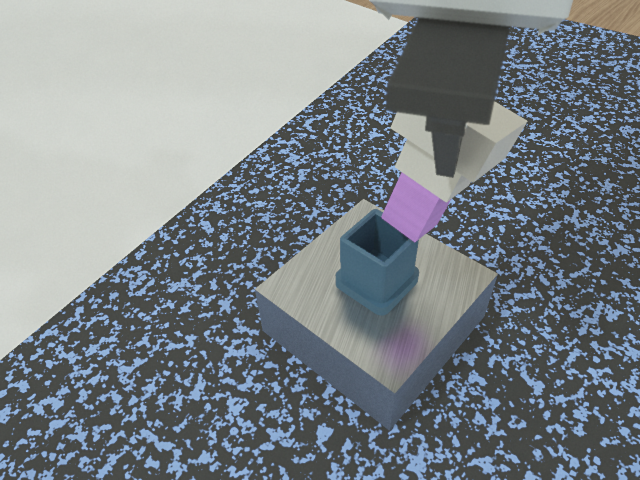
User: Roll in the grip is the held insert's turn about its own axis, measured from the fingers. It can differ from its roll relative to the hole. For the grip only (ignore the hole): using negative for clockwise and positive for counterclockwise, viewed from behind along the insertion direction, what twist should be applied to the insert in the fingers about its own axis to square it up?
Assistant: 23°

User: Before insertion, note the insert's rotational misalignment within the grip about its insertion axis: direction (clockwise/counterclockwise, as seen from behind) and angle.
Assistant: Clockwise, 23°

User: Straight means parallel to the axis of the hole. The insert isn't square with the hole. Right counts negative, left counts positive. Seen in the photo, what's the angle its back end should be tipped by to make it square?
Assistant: 16°

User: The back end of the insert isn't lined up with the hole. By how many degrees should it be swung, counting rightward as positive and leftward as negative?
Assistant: -16°

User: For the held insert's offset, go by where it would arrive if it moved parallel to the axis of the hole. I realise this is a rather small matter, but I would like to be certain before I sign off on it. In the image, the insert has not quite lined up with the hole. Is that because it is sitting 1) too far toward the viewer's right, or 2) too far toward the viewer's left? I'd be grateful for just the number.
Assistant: 1

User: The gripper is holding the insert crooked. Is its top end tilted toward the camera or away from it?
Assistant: away
